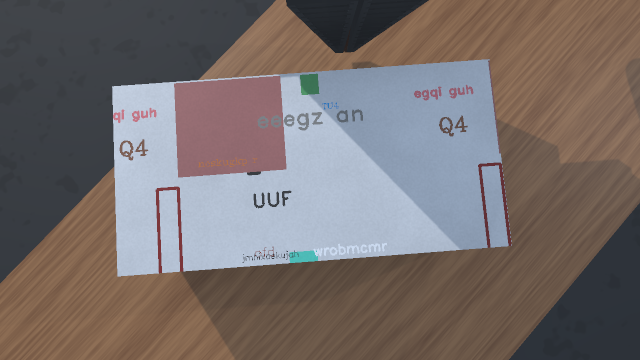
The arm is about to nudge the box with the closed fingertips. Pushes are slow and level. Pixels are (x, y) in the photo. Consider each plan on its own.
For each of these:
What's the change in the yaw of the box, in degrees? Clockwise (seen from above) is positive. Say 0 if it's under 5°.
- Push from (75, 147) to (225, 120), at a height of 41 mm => 10
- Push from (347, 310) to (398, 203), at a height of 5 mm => -26
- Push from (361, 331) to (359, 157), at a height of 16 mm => -18
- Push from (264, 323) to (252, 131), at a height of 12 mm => 37
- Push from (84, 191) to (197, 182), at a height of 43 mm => 0
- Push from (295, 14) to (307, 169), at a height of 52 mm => 0
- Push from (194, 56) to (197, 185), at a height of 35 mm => -27
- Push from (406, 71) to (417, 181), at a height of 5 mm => 32
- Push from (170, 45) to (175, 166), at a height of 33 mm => -20
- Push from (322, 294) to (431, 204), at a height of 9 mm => -21
